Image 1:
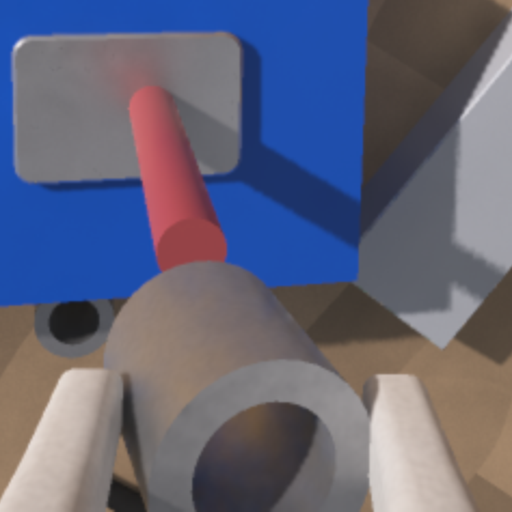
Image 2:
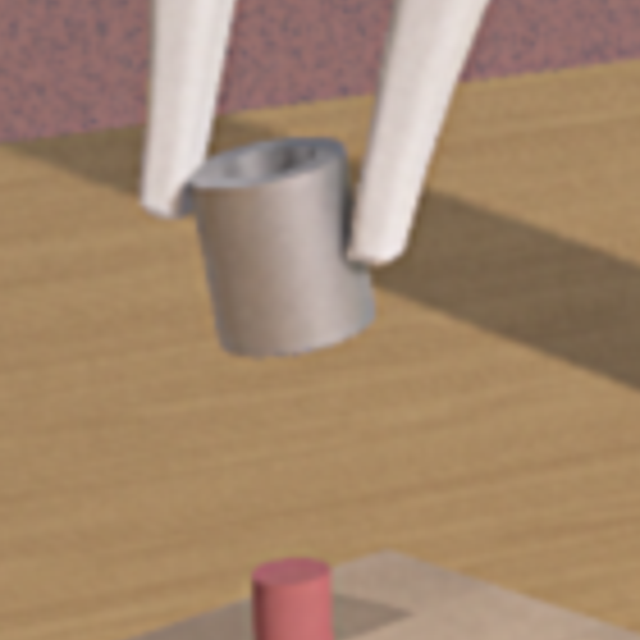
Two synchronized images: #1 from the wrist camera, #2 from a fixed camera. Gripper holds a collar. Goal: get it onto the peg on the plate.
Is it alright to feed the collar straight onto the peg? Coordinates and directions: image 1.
Not yet. Tilt the collar's rear end 8.2 degrees left, pivoting on its leading end. Shift the collar 2.2 mm right and 5.0 mm away from the camera. Then push it straight on.
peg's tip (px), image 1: (191, 251)
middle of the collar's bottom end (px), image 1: (196, 350)
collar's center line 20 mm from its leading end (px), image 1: (260, 465)
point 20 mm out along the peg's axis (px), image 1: (212, 326)
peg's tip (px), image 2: (290, 571)
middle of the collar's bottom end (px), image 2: (298, 330)
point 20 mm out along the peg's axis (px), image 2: (286, 415)
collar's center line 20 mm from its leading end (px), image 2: (268, 172)
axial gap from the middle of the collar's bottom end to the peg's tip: 32.3 mm
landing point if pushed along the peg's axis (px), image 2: (305, 585)
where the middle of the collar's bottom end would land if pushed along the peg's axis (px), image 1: (167, 222)
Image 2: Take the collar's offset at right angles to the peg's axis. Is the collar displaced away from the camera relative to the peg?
No
